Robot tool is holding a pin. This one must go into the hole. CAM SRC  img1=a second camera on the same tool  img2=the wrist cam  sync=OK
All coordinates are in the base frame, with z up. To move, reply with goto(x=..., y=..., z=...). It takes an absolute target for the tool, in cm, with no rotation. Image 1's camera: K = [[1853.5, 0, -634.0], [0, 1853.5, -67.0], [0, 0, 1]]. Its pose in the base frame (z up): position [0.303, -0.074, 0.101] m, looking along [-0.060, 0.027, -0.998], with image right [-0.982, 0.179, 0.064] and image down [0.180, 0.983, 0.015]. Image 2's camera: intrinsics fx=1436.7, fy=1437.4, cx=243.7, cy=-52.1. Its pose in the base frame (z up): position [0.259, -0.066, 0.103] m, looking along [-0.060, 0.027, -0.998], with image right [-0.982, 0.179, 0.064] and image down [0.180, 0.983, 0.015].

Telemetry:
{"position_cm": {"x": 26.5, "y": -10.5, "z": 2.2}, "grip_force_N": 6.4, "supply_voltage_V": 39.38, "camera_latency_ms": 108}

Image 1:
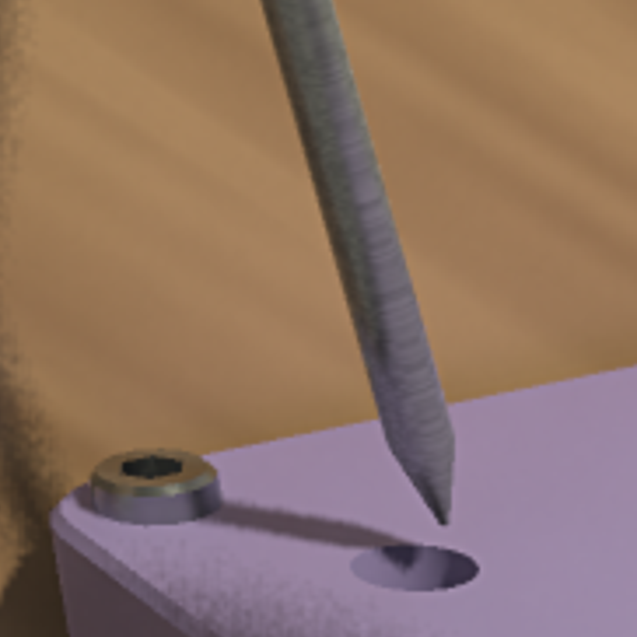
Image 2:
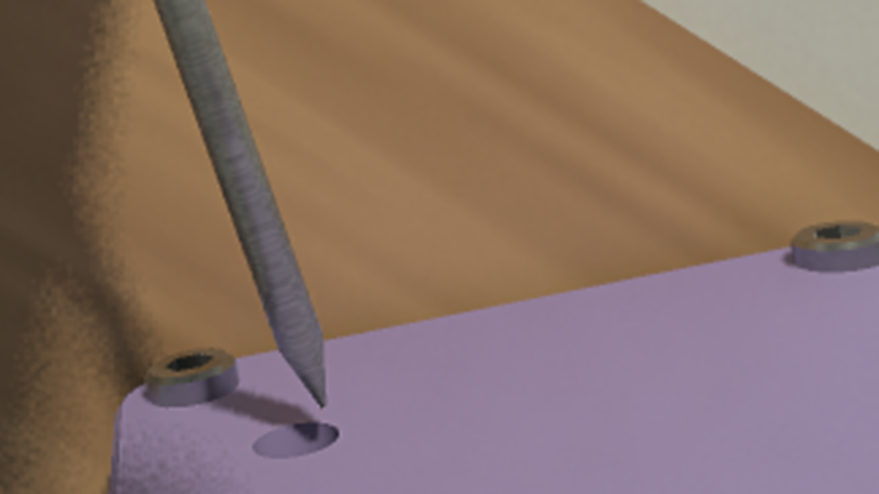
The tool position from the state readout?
{"x": 26.5, "y": -10.5, "z": 2.2}
